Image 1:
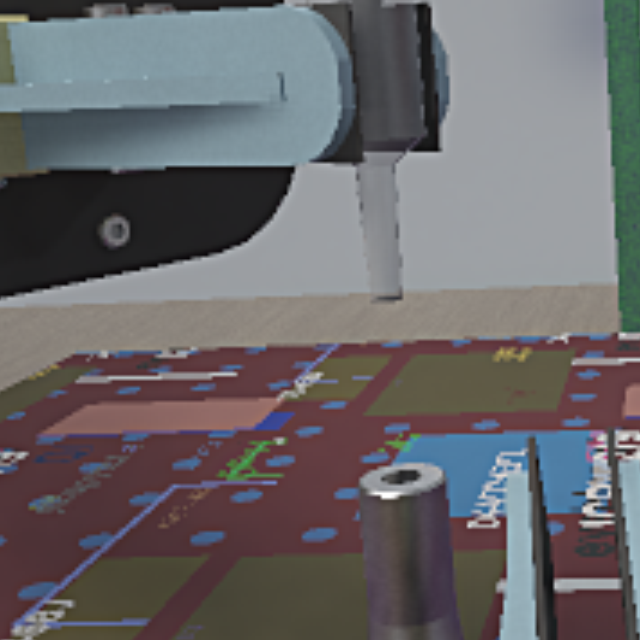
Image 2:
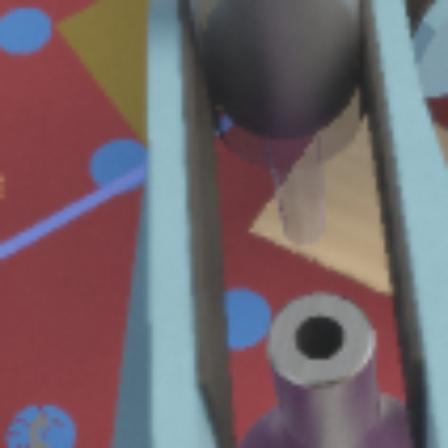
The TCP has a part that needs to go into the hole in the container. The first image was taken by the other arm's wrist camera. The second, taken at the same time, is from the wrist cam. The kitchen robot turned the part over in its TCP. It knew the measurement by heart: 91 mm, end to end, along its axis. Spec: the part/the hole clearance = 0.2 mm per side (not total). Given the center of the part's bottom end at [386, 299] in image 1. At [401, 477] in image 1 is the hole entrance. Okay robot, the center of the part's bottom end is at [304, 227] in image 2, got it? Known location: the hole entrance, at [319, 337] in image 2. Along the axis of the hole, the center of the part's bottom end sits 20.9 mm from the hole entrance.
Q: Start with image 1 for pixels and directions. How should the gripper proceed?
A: It's lined up and straight, so push it straight in.
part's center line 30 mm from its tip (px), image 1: [363, 25]
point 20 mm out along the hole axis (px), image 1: [387, 306]
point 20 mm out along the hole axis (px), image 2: [305, 232]
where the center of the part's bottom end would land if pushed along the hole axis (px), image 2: [319, 337]
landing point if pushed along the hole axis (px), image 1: [401, 477]
